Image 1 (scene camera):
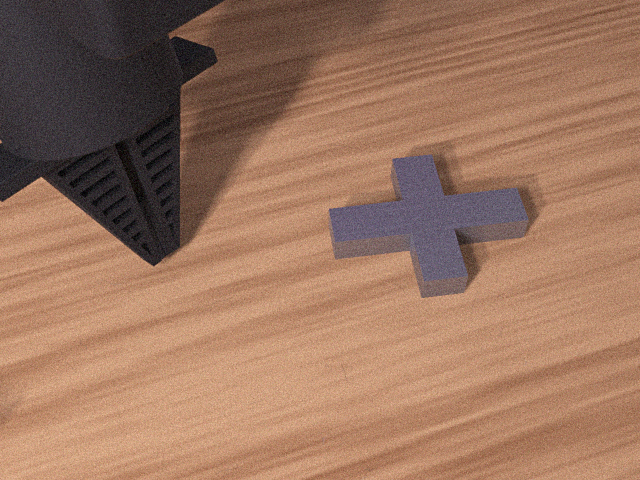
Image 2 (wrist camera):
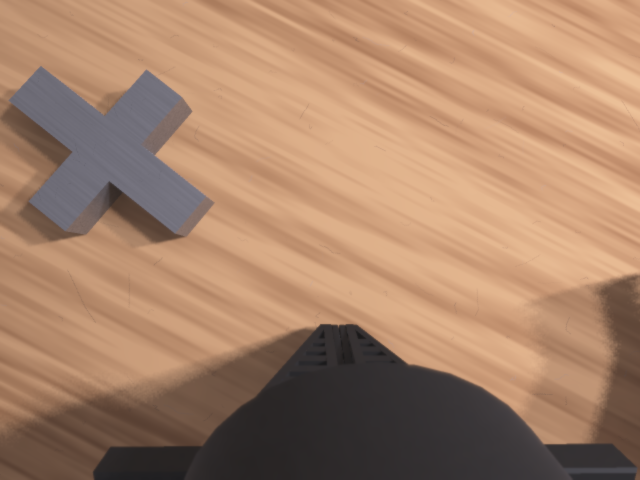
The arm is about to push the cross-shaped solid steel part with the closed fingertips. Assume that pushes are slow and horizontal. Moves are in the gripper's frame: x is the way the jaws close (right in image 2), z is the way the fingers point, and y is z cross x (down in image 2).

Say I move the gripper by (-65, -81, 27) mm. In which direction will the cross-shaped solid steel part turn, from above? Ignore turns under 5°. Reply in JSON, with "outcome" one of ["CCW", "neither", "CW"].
{"outcome": "CCW"}
